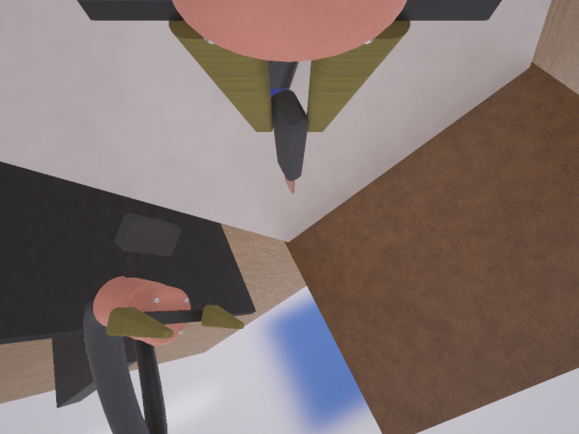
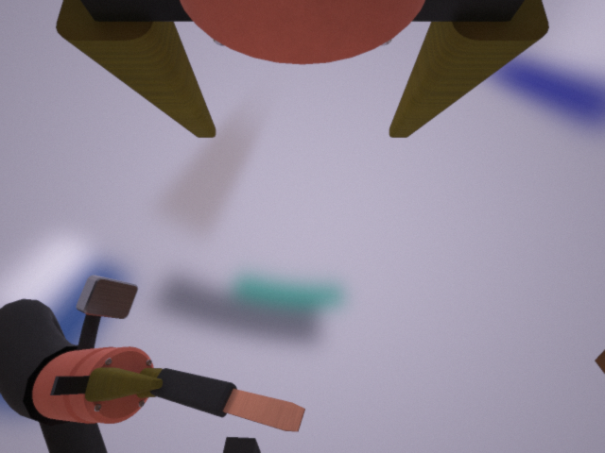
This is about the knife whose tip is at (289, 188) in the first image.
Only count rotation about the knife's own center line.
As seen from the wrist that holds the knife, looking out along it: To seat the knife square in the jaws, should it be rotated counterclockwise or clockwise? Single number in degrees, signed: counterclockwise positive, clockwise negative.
-27
